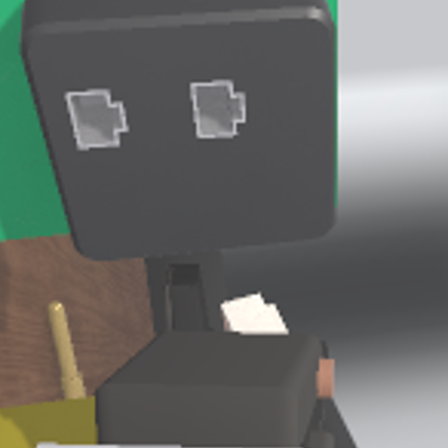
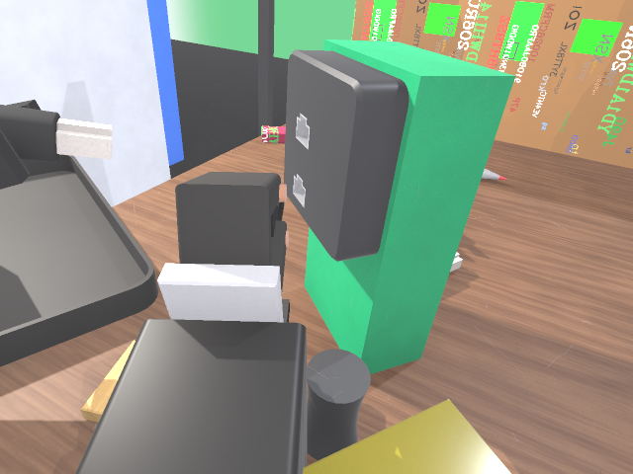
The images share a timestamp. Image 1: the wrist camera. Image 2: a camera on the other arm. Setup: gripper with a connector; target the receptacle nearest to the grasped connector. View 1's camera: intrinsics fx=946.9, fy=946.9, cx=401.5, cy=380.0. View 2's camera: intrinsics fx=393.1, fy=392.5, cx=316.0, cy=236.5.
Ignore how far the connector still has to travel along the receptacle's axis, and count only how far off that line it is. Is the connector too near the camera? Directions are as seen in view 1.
Yes
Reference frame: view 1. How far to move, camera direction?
2.5 mm away from the camera.
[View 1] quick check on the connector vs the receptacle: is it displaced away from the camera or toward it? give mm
toward the camera, 2.5 mm
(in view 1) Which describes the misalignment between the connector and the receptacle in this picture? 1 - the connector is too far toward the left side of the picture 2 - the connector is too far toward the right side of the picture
1
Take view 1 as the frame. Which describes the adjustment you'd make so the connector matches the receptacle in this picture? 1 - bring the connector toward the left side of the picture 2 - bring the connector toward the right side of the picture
2
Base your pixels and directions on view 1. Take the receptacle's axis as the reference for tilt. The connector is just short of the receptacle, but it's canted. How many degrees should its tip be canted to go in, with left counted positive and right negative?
-11°
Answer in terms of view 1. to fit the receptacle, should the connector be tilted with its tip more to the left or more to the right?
right
